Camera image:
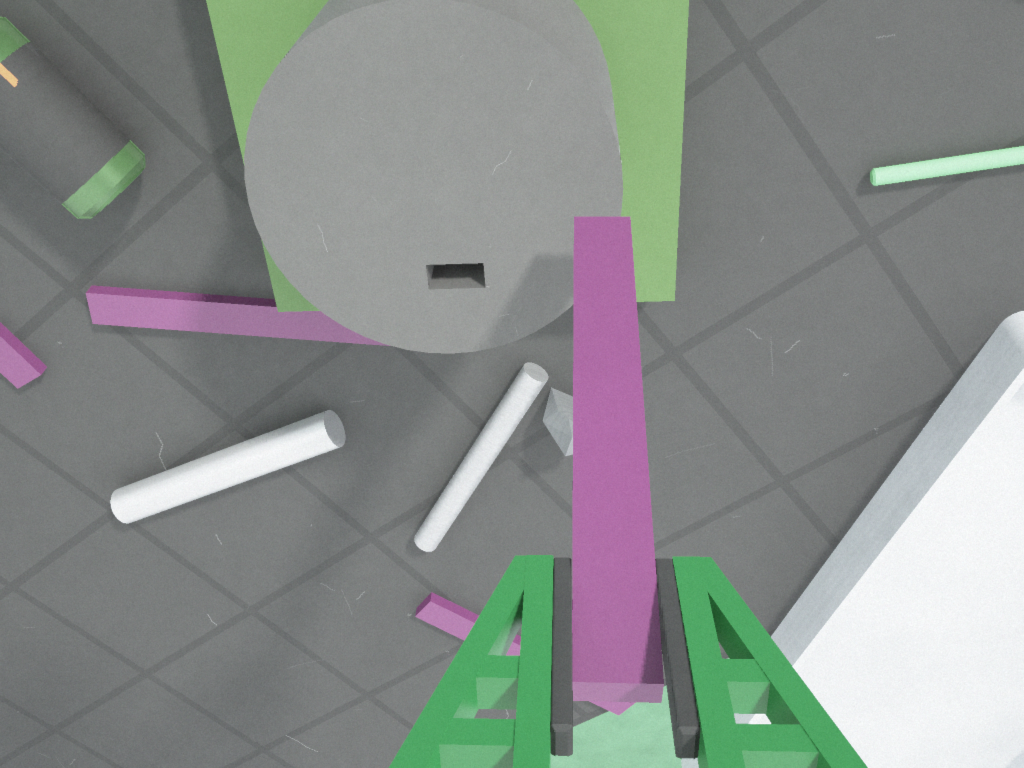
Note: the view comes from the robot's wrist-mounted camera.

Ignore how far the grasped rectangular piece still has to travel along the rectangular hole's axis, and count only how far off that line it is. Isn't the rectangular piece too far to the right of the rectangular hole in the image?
Yes
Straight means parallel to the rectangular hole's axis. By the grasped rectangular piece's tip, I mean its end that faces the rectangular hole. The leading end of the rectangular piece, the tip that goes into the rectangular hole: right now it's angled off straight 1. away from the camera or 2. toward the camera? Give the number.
2
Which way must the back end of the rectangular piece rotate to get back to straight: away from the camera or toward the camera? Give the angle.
Toward the camera, 8.2°
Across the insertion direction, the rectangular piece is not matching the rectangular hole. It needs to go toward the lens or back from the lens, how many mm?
Back from the lens, 16.6 mm.
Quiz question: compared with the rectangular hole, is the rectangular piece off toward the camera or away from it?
Toward it
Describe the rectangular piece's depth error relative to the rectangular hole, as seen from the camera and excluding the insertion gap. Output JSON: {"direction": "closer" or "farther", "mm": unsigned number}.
{"direction": "closer", "mm": 16.6}
